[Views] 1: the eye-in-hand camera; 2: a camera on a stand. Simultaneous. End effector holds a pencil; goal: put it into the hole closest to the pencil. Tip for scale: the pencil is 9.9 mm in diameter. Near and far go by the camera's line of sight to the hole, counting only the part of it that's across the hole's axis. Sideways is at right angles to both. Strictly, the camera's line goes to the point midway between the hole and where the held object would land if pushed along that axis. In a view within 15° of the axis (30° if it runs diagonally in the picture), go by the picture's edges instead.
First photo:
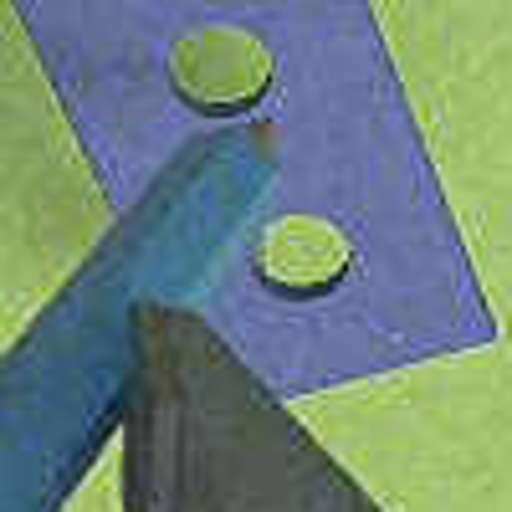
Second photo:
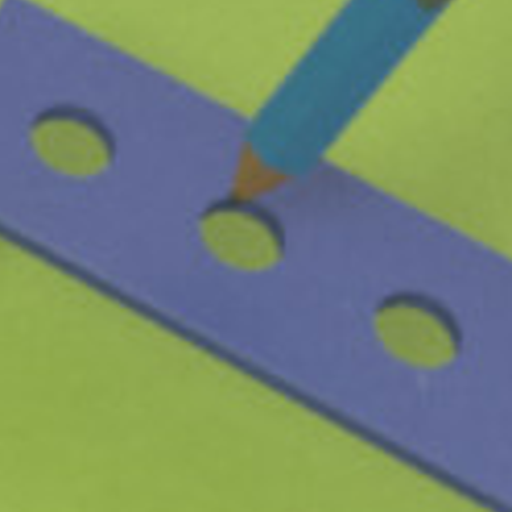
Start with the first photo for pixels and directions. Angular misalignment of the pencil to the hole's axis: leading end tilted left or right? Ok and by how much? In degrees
15° right

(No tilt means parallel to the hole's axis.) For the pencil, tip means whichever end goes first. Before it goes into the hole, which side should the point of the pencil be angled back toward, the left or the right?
It should be angled back toward the left.

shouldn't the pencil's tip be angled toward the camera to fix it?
yes
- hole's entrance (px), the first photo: (218, 71)
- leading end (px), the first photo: (268, 122)
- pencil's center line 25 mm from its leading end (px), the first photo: (188, 226)
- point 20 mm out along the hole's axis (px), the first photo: (210, 166)
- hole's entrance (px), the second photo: (242, 233)
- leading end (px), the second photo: (230, 205)
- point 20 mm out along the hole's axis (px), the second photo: (283, 143)
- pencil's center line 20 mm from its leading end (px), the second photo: (310, 107)
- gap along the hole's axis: 10.2 mm
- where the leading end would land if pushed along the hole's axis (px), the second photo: (210, 250)
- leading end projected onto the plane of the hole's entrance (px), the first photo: (270, 76)
